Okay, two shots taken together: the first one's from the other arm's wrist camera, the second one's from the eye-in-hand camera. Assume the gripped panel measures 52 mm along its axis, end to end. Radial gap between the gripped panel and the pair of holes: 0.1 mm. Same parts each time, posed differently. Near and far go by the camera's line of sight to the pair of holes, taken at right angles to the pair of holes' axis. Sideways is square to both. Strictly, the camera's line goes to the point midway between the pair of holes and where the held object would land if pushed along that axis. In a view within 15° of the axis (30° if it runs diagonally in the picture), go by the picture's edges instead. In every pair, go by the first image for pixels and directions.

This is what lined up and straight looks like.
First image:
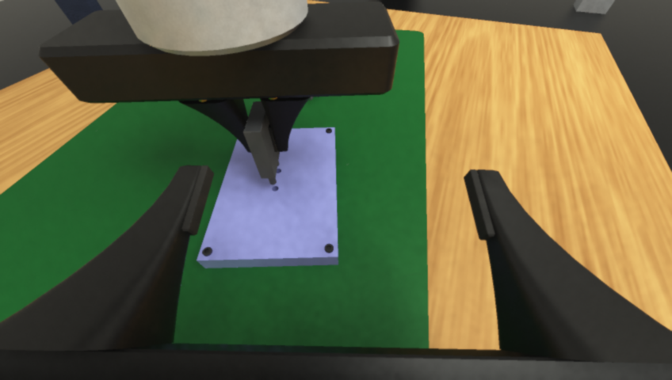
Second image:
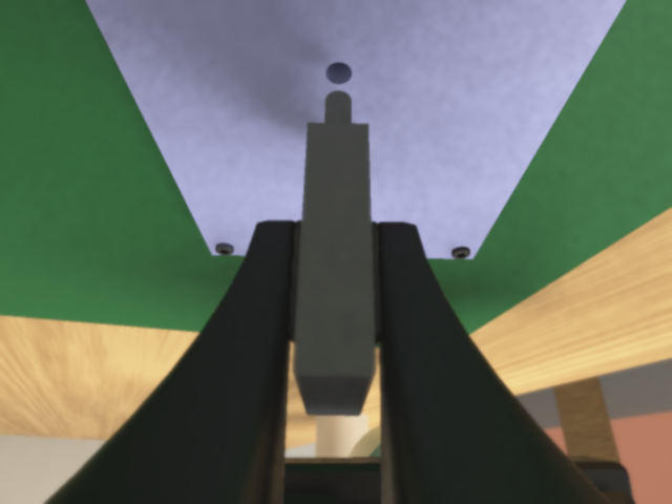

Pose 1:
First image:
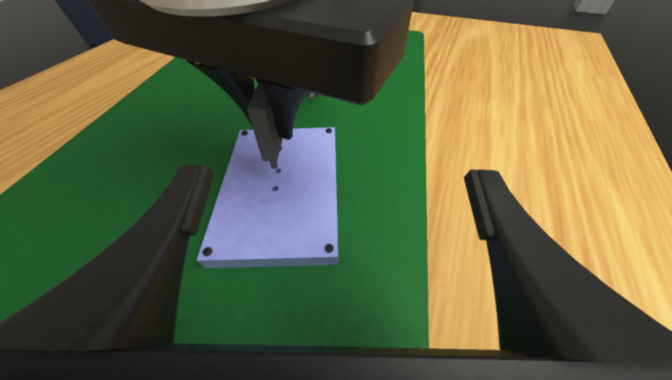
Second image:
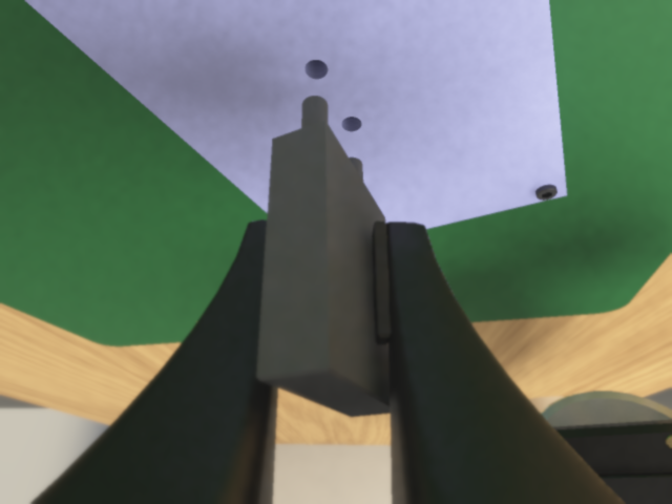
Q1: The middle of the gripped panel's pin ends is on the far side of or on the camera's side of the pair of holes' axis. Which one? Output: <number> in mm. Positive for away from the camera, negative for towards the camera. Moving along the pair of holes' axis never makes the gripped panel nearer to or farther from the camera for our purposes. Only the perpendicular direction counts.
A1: +4.3

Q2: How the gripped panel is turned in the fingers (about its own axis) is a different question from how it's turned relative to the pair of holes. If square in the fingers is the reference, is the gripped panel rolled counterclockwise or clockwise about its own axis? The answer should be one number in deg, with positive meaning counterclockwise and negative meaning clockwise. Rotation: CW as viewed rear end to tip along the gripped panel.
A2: +24

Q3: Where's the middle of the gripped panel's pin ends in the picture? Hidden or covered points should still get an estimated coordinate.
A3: (276, 158)

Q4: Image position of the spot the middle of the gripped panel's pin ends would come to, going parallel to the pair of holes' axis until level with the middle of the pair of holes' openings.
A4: (281, 174)

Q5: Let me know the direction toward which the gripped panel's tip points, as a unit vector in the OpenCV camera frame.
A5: [-0.02, 0.62, 0.79]

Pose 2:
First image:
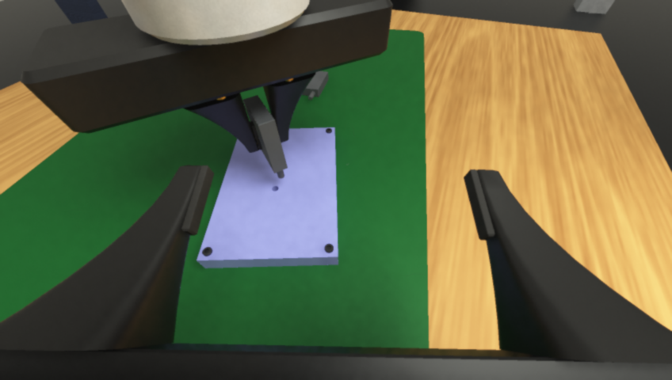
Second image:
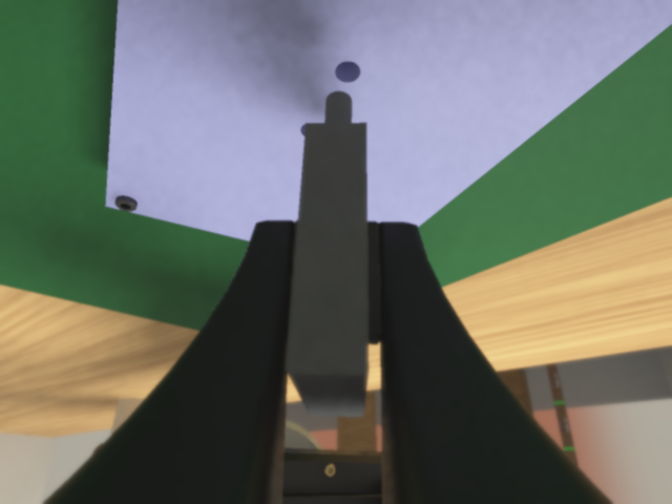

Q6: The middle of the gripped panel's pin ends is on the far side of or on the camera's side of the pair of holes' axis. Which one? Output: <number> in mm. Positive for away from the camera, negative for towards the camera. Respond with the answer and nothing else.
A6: +1.3

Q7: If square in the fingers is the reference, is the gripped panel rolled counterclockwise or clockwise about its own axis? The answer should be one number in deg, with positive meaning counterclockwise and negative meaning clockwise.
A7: +2

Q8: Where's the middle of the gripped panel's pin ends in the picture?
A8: (277, 168)

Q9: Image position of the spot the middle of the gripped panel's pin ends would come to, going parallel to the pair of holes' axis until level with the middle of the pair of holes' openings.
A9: (279, 177)

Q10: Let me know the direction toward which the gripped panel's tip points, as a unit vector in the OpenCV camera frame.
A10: [0.04, 0.62, 0.79]
